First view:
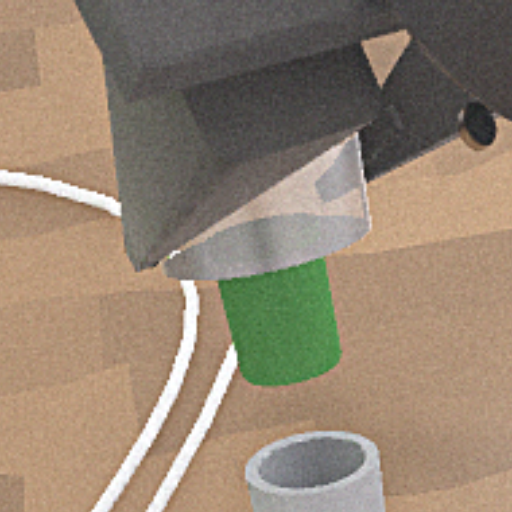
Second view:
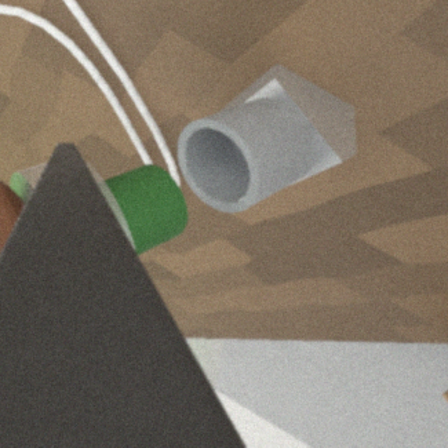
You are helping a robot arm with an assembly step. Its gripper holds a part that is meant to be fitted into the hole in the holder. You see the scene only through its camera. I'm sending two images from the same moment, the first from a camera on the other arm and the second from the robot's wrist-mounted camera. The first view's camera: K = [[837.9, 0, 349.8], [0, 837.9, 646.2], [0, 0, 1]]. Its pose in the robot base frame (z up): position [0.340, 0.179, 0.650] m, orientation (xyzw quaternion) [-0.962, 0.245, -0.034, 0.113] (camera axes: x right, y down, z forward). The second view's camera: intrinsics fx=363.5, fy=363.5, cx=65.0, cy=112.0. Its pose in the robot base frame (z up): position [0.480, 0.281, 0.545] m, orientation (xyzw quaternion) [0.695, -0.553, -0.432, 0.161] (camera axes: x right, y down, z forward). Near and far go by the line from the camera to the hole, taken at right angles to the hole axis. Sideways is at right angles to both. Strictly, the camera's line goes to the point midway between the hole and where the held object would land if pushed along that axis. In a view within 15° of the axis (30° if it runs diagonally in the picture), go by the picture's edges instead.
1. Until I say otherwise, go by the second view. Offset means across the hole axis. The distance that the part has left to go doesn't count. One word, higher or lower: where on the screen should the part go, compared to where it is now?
higher
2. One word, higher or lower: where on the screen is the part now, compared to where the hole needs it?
lower
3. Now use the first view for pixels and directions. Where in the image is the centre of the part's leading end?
[292, 366]
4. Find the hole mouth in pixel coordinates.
[311, 461]
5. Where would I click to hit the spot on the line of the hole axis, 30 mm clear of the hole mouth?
[290, 334]
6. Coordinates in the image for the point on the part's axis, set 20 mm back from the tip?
[271, 269]
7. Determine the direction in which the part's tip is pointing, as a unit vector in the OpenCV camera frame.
[0.17, 0.77, 0.61]
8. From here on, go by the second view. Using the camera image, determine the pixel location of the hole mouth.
[213, 165]
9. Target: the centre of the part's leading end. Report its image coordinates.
[162, 198]
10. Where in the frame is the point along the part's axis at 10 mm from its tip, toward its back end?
[135, 210]
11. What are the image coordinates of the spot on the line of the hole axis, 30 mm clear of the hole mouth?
[144, 197]
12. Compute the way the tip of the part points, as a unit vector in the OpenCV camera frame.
[0.89, -0.25, 0.39]
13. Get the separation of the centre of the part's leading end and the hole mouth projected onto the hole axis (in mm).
23.9
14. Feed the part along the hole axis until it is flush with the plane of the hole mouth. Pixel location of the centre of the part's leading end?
[216, 173]
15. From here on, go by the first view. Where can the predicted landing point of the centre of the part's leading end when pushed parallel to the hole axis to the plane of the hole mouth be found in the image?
[309, 466]
